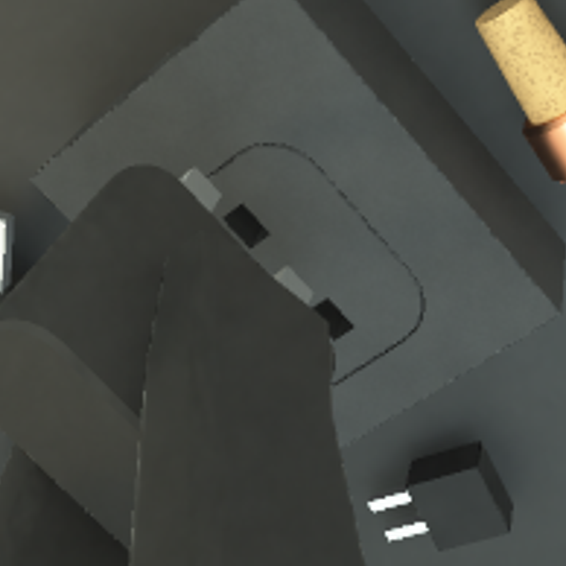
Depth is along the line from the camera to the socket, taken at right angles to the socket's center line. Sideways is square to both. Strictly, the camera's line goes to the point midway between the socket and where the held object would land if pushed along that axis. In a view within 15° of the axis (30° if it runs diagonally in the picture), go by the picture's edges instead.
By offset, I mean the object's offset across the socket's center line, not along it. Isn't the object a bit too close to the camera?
Yes

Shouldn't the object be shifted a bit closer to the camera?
No

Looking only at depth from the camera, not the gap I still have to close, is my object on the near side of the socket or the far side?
It's on the near side.

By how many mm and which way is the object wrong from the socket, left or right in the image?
9.1 mm left

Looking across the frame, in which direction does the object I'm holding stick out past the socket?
To the left.
